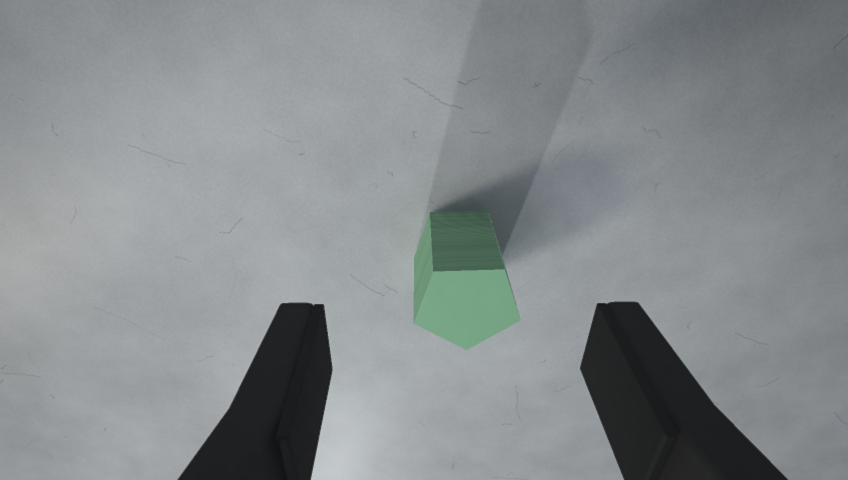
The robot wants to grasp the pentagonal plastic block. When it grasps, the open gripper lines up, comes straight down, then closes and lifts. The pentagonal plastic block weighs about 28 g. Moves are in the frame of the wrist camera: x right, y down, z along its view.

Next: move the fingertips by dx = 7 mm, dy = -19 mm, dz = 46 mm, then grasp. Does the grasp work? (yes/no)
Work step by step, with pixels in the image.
Open fingertips: (378, 250) and (558, 249)
Their height above the table: 23 mm
Way in: clear.
The fingers overlap it by 14 mm from their tips.
Width at the pads: 28 mm
Once gripped, the pads press on it about 20° from head-on.
Weight: about 28 g
Center of mass: (462, 273), 11 mm horizontally from the middle of where it's gripped
The pads can hold that.
Answer: yes
